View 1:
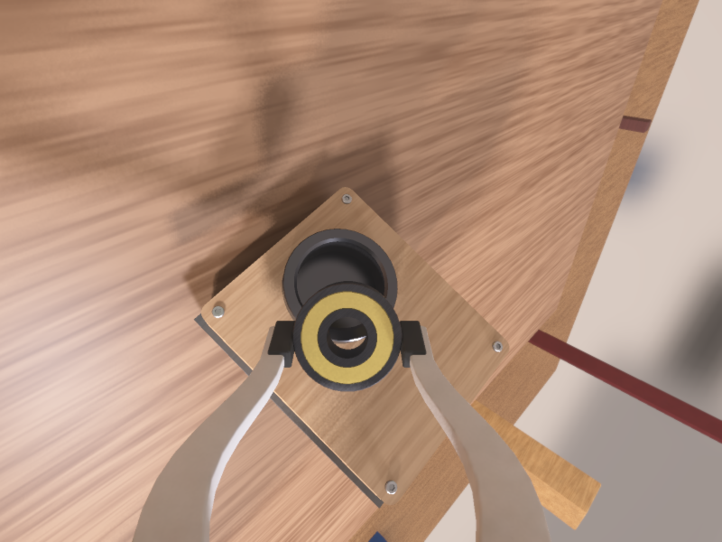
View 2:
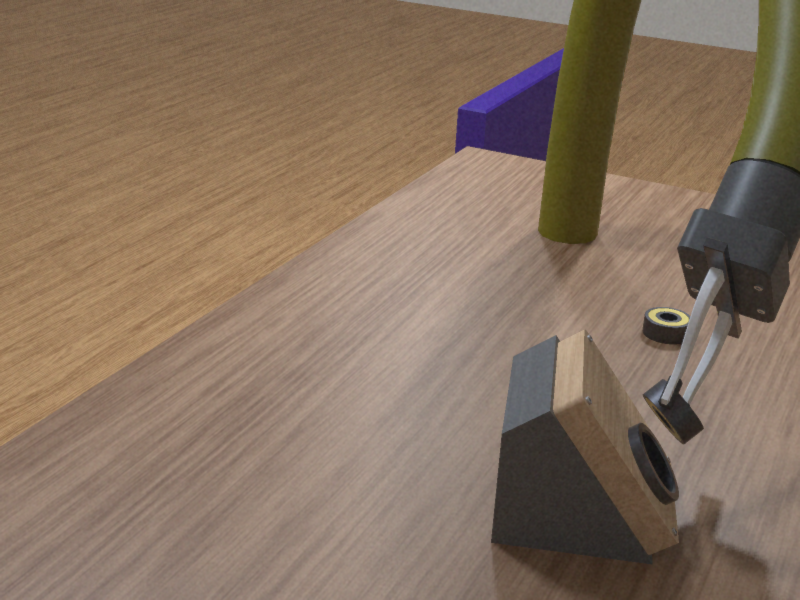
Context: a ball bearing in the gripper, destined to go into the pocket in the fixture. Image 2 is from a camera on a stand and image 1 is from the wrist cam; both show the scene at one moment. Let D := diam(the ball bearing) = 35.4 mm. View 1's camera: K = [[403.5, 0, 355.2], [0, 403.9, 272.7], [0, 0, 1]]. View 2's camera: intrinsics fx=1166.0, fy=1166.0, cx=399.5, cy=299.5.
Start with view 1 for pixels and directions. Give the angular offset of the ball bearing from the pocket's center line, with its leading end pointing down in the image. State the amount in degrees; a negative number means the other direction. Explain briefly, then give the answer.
Leading end at (348, 330)
10 mm back along its center line: (347, 335)
If it were straight, that would be at (354, 326)
The difference has a component of 9.3 px down in the image
At about 3.0 px/mm, that's 9.3 / 3.0 = 3.1 mm
Its rear end leans asin(3.1 / 10) = 18° that way, so its leading end points up in the image
Answer: -18
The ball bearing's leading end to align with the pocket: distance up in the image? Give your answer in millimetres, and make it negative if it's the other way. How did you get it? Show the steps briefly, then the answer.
Leading end at (348, 330), pocket at (342, 282)
Gap along the axis ≈ 11.0 mm
Pushed straight in, it lands at (342, 334)
Its miss has a component of 51.8 px down in the image
Scale that way ≈ 2.53 px/mm
Offset = 51.8 / 2.53 = 20.5 mm
Answer: 20.5
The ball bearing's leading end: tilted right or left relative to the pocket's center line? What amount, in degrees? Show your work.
Leading end at (348, 330)
10 mm back along its center line: (347, 335)
If it were straight, that would be at (354, 326)
The difference has a component of 6.1 px left
At about 2.94 px/mm, that's 6.1 / 2.94 = 2.1 mm
Its rear end leans asin(2.1 / 10) = 12° that way, so its leading end points right
Answer: right, 12°
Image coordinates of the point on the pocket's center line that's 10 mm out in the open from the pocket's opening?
(347, 275)
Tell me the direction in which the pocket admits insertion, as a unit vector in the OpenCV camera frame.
[-0.22, 0.28, 0.94]
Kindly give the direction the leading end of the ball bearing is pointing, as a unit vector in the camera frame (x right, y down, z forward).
[0.00, -0.03, 1.00]
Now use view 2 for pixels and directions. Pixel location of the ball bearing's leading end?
(663, 419)
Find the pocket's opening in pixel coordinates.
(658, 460)
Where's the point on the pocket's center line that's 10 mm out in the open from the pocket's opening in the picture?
(675, 453)
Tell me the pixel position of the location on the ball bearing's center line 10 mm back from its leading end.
(677, 408)
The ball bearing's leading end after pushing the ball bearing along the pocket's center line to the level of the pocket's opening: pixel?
(645, 427)
